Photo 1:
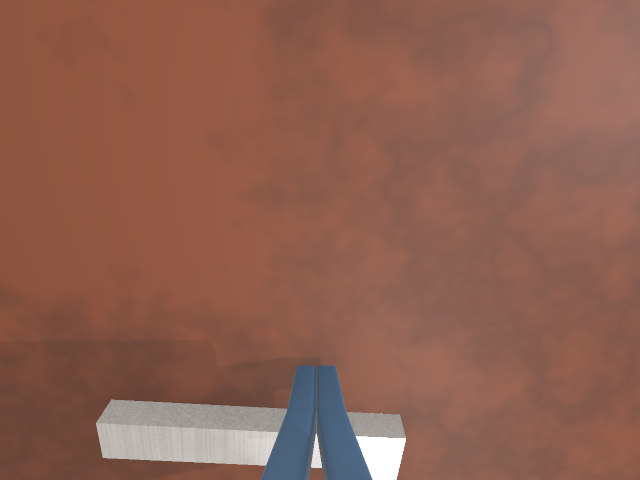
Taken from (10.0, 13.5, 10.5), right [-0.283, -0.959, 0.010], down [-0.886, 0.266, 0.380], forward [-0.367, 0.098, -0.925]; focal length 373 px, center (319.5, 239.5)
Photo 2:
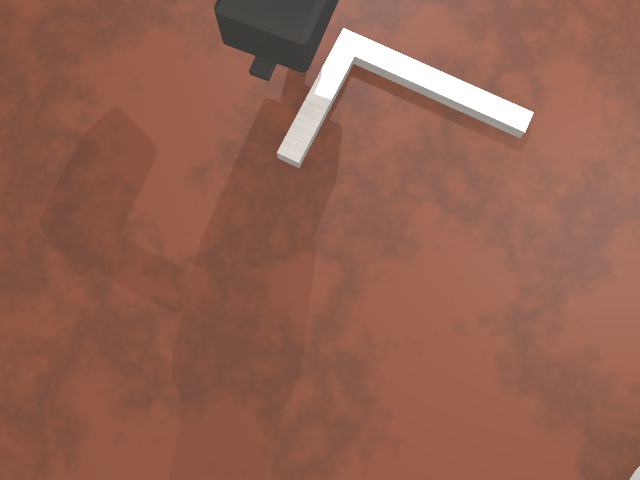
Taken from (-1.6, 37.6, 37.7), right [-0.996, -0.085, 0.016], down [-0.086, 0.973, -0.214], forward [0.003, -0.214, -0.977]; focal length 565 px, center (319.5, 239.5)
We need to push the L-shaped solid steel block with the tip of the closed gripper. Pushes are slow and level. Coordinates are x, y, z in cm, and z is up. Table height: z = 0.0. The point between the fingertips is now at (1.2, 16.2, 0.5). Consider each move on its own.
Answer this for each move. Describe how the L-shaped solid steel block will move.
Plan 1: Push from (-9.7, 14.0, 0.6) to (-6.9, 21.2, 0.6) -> It slides, and turns clockwise by about 30° (seen from above).
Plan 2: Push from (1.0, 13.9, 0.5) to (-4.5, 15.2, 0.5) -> It slides, and turns clockwise by about 10° (seen from above).
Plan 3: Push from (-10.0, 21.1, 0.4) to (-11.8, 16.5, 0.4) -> It slides, and turns counterclockwise by about 20° (seen from above).
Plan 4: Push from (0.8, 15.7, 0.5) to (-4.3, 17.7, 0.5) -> It slides along with almost no turn.
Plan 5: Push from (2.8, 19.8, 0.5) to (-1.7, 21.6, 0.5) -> It slides, and turns counterclockwise by about 15° (seen from above).
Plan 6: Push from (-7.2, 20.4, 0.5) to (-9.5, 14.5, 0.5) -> It slides, and turns counterclockwise by about 20° (seen from above).
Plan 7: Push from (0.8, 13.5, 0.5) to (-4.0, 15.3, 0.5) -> It slides, and turns clockwise by about 10° (seen from above).
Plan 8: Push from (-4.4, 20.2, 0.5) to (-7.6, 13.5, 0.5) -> It slides along with almost no turn.
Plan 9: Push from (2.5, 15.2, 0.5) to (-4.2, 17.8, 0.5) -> It slides along with almost no turn.
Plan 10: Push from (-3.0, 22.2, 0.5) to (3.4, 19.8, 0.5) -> It slides, and turns clockwise by about 20° (seen from above).
